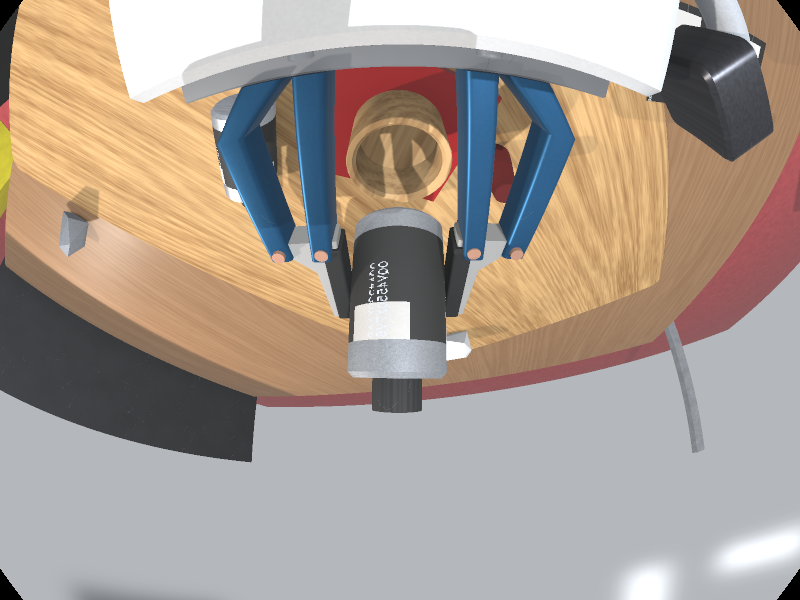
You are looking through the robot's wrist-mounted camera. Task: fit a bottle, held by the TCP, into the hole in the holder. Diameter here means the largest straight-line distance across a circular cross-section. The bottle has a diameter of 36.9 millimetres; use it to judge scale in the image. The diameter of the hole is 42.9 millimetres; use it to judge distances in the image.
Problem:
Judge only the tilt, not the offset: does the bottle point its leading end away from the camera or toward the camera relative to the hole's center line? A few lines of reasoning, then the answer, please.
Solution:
If it were straight, the bottle would be seen about 46° from end-on
It's seen about 61° from end-on
Its rear end leans 61 - 46 = 15° away from the camera, so its leading end points toward the camera
Final answer: toward
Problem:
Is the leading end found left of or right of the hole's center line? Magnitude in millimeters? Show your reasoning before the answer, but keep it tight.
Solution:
Leading end at (398, 227), hole at (399, 164)
Gap along the axis ≈ 36.1 mm
Pushed straight in, it lands at (397, 177)
Its miss has a component of 2.3 px left
Scale that way ≈ 2.01 px/mm
Offset = 2.3 / 2.01 = 1.1 mm
Final answer: 1.1 mm left
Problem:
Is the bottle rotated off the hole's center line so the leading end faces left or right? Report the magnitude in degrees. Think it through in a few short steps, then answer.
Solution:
Leading end at (398, 227)
50 mm back along its center line: (397, 346)
If it were straight, that would be at (401, 337)
The difference has a component of 5.0 px left
At about 2.8 px/mm, that's 5.0 / 2.8 = 1.8 mm
Its rear end leans asin(1.8 / 50) = 2° that way, so its leading end points right
Final answer: 2° right
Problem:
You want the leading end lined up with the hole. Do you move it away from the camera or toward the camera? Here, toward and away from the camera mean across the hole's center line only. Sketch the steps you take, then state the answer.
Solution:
Leading end at (398, 227), hole at (399, 164)
Gap along the axis ≈ 36.1 mm
Pushed straight in, it lands at (397, 177)
Its miss has a component of 13.2 px away from the camera
Scale that way ≈ 1.59 px/mm
Offset = 13.2 / 1.59 = 8.3 mm
Final answer: toward
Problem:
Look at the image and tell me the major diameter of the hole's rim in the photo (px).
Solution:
87
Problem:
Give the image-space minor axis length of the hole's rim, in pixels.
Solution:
70
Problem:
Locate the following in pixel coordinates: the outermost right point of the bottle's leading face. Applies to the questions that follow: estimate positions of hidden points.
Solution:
(437, 228)
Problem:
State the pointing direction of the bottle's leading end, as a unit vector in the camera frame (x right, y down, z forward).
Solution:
[0.01, -0.97, 0.26]
